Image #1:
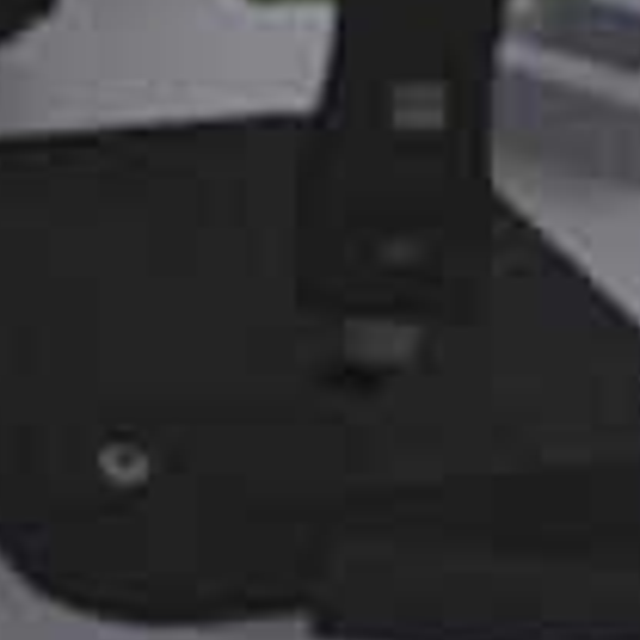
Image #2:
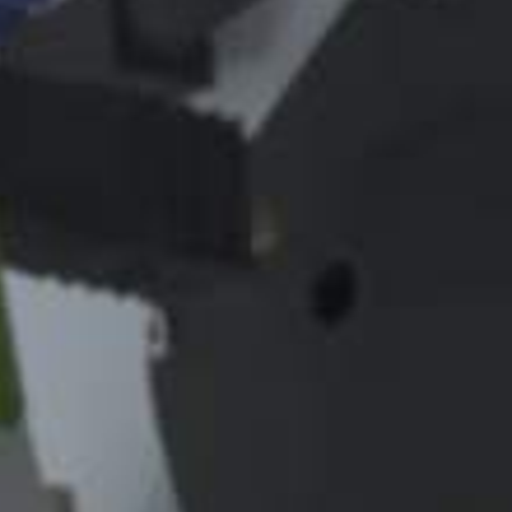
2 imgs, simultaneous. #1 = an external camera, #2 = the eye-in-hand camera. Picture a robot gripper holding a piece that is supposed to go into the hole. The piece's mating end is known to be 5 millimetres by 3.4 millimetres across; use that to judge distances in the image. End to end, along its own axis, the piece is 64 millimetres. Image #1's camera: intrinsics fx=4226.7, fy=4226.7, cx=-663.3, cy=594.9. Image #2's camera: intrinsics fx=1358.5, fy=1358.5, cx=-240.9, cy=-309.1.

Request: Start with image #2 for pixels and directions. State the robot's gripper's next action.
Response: Tilt the piece's back end 3 degrees down in the image and 4 degrees farther from the camera, pivoting on its leading end. Roll it 24 degrees counterclockwise, as seen from its back end. Move the piece 3.5 mm down in the image and 2.5 mm closer to the camera. Then push it straight in.
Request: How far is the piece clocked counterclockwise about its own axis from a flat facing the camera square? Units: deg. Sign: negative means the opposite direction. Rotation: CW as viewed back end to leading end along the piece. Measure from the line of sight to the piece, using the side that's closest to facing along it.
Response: 19
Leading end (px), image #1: (379, 350)
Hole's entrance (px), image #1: (347, 377)
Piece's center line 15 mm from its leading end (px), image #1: (398, 179)
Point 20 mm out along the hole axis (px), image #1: (391, 150)
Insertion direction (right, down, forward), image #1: [-0.04, 0.84, 0.53]
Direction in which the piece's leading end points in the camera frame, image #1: [0.04, 0.83, 0.55]
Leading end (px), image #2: (258, 228)
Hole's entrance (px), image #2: (332, 290)
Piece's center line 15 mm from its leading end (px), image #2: (86, 186)
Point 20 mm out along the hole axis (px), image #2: (87, 248)
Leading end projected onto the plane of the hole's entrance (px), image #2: (314, 238)
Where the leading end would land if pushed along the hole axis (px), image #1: (368, 403)
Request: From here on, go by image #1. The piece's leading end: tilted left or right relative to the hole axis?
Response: Right
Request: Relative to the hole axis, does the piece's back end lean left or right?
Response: Left
